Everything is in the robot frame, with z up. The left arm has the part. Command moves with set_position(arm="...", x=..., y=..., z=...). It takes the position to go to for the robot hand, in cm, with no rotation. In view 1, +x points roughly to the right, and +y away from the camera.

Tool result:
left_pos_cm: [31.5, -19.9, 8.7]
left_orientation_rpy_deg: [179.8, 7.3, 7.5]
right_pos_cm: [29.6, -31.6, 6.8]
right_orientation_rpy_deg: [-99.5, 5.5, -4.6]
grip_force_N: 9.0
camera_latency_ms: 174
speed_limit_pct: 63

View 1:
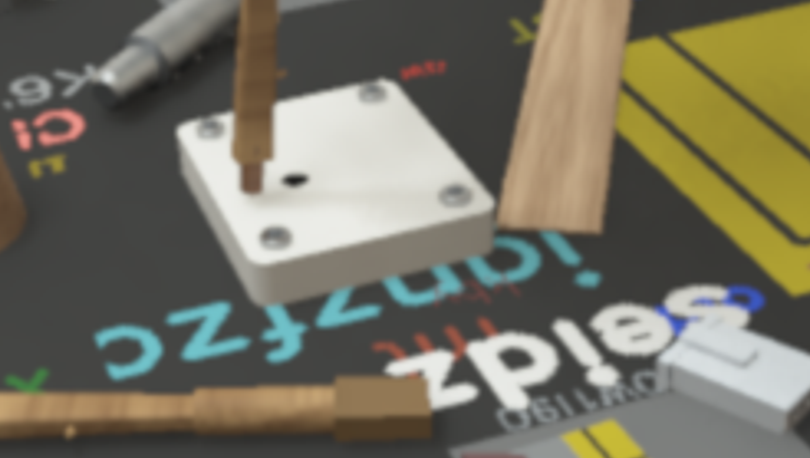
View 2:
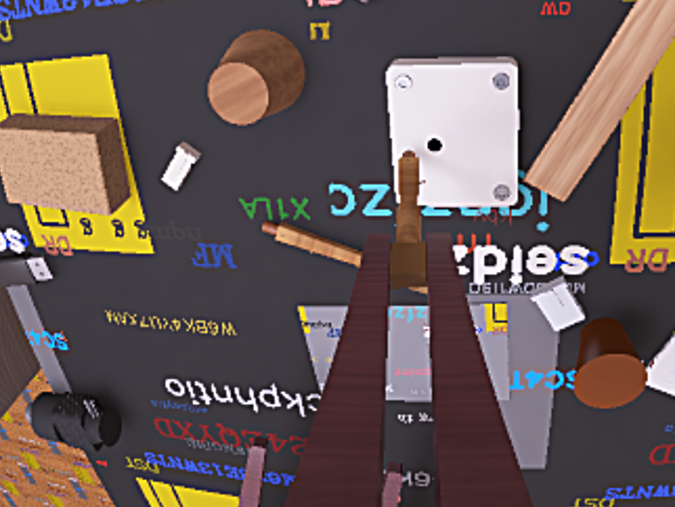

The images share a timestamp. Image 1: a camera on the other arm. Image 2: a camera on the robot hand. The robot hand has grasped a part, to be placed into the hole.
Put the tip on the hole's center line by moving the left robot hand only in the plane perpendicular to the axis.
set_position(arm="left", x=32.3, y=-19.5, z=8.7)
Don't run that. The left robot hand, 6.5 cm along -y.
set_position(arm="left", x=31.5, y=-26.4, z=8.7)
